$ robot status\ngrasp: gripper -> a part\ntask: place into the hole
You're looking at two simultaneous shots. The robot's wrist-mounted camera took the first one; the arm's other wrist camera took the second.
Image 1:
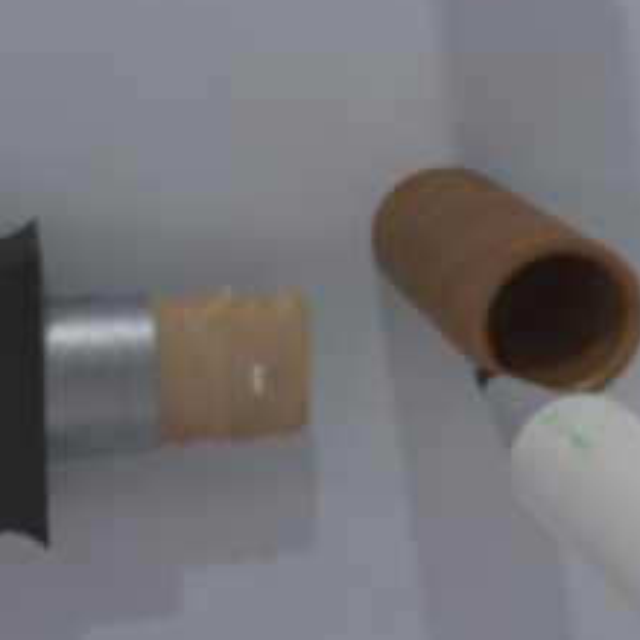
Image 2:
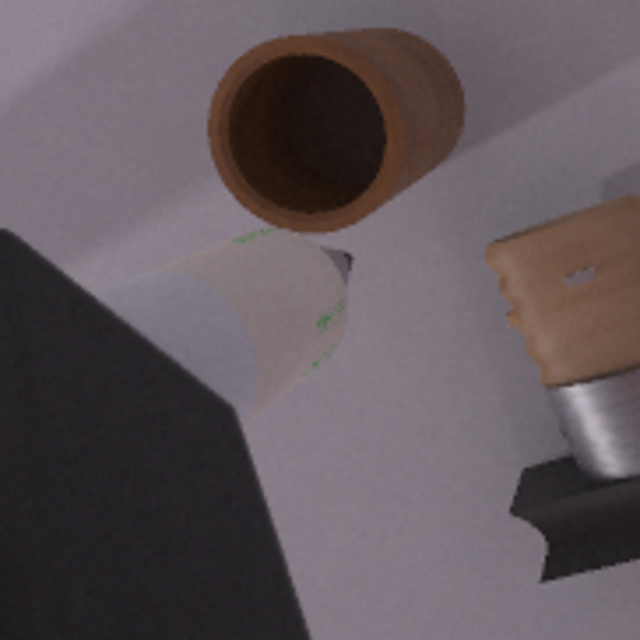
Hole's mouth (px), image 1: [562, 324]
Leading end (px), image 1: [479, 373]
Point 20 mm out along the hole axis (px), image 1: [609, 360]
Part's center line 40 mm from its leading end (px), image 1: [592, 470]
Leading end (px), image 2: [346, 258]
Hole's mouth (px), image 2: [303, 133]
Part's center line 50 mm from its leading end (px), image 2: [235, 324]
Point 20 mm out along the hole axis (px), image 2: [268, 146]
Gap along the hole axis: 14.5 mm
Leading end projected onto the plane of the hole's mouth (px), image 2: [367, 242]
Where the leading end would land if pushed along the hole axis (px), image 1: [450, 344]

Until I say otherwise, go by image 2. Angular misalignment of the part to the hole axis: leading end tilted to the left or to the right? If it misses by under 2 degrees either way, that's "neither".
neither

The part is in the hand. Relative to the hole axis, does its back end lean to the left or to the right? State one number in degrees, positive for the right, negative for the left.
-1

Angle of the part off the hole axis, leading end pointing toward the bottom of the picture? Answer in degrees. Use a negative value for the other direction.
1

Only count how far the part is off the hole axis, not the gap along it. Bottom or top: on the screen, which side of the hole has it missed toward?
bottom
